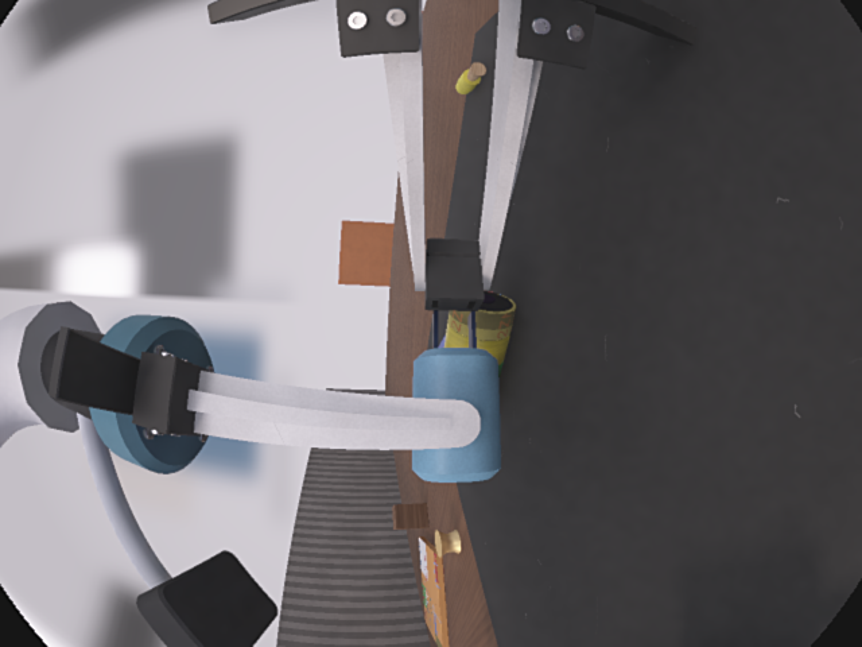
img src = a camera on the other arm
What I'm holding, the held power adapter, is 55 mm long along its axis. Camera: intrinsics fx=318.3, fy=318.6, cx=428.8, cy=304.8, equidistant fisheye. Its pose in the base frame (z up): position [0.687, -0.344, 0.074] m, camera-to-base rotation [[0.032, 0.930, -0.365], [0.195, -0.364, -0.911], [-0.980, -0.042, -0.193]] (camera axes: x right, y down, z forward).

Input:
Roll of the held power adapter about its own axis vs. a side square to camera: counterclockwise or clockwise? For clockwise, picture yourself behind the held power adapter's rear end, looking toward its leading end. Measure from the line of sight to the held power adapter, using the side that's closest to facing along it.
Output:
Clockwise
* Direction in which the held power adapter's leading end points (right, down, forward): [0.00, -0.93, 0.37]
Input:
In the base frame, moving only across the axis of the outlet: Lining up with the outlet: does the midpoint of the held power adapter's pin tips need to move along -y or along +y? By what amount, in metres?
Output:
0.000 m
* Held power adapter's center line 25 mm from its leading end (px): (454, 384)
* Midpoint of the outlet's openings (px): (453, 304)
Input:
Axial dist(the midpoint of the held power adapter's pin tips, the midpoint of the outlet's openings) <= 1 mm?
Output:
No
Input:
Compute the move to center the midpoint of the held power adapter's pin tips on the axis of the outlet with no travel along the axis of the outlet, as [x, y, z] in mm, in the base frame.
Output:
[0.0, 0.0, 0.0]
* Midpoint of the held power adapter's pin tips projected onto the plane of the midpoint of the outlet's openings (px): (453, 304)
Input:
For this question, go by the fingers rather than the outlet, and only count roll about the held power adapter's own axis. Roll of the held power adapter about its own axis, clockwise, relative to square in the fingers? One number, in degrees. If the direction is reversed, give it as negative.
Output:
0
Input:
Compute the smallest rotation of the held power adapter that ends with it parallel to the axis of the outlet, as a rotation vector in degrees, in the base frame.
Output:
[0, 0, 0]
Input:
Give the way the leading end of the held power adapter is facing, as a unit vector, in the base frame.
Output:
[-1.00, 0.00, -0.04]
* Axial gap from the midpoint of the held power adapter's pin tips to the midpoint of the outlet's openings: 0.003 m
